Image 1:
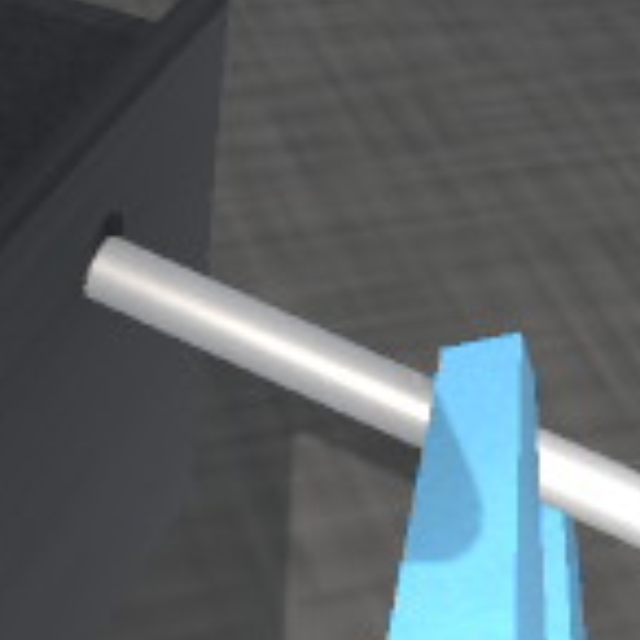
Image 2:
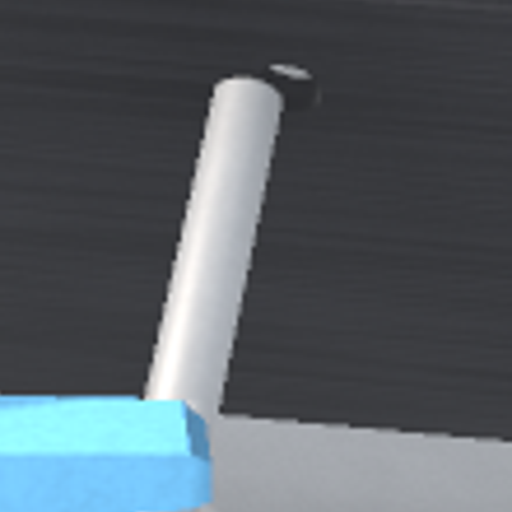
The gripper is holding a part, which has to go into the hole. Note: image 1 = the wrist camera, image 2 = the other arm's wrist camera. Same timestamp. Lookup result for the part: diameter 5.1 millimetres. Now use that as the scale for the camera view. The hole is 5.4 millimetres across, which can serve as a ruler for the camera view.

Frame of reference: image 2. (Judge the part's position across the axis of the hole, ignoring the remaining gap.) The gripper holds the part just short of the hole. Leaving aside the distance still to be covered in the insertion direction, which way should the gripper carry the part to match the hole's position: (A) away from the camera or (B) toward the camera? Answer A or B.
B

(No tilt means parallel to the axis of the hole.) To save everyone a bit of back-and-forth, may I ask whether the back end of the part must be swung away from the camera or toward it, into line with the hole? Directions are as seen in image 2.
Toward

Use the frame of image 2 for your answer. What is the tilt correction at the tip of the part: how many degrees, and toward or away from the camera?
7° away from the camera

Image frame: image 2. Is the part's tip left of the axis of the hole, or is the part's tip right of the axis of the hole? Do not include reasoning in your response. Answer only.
Left

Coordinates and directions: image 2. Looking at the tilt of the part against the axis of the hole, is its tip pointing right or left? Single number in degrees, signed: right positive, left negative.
-1

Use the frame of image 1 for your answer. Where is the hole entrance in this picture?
(107, 242)

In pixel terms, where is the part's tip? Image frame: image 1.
(98, 265)

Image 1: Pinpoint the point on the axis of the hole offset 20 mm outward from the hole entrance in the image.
(344, 322)

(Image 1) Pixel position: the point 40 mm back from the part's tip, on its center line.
(577, 482)

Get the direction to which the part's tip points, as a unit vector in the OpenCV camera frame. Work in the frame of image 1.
[-0.91, -0.41, 0.02]

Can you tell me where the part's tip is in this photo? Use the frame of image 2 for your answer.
(249, 93)

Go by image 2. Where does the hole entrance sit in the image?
(286, 89)

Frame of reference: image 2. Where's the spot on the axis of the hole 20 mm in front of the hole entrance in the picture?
(232, 316)

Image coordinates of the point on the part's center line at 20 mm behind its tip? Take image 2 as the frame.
(195, 339)

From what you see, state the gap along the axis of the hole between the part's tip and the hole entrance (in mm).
0.6 mm

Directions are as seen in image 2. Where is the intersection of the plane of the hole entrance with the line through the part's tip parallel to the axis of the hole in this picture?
(250, 86)

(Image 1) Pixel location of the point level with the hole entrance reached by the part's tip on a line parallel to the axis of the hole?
(91, 262)

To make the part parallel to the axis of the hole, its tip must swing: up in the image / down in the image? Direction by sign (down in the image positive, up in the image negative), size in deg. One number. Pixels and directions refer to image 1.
+5
